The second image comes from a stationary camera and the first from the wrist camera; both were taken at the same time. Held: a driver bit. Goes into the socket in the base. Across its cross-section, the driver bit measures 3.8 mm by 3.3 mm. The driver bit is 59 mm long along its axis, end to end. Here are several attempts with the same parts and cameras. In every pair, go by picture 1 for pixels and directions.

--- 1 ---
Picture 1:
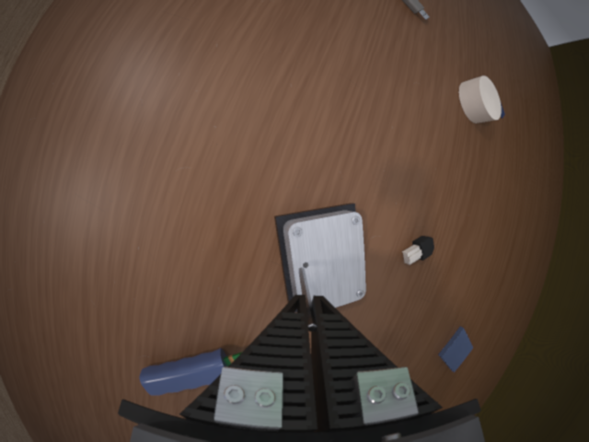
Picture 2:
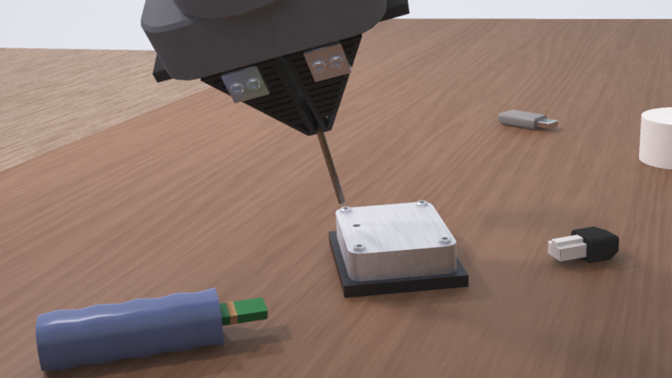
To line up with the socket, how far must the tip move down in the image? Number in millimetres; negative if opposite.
+1.4

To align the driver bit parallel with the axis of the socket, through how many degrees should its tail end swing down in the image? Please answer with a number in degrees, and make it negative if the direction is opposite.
-2.5
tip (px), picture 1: (301, 269)
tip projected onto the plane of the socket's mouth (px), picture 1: (295, 264)

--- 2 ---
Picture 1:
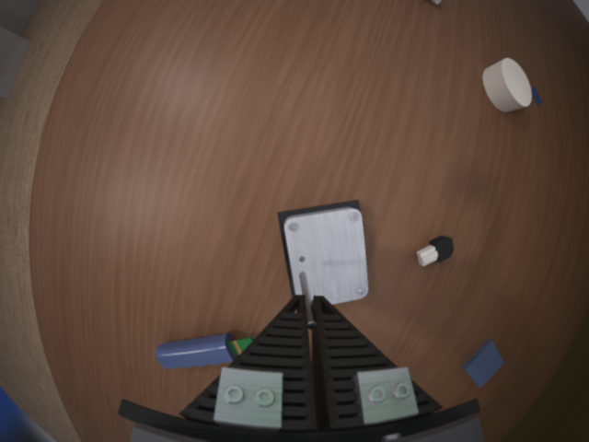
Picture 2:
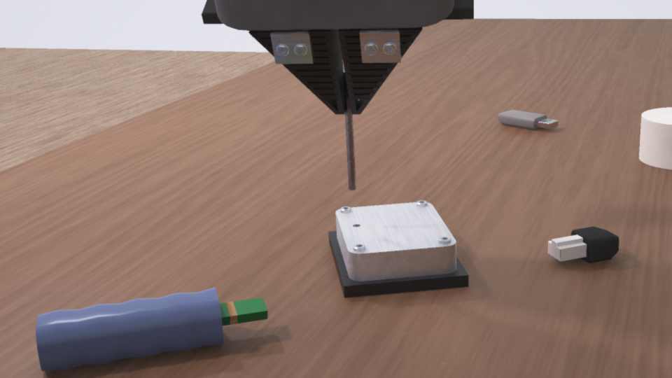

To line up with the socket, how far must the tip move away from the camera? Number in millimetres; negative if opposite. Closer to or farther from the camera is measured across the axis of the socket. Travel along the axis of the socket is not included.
-2.9

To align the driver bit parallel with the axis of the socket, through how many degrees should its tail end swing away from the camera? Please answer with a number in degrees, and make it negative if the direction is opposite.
+1.1
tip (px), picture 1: (302, 274)
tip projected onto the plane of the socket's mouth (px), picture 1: (300, 263)

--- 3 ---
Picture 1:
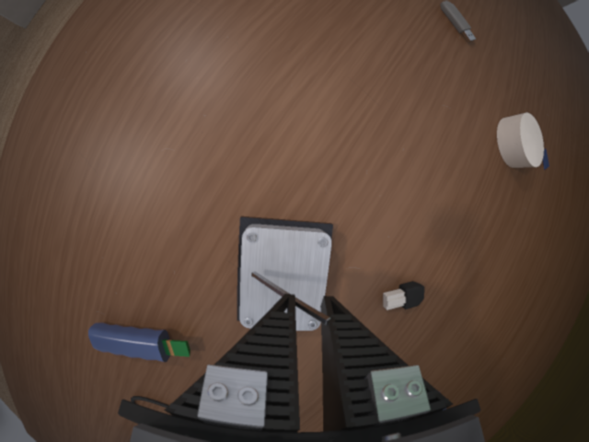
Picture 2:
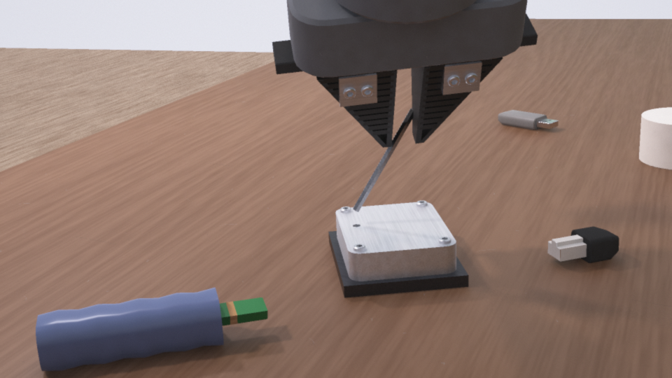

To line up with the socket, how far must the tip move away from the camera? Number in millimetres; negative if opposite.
+3.0
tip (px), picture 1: (254, 274)
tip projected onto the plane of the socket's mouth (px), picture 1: (255, 270)
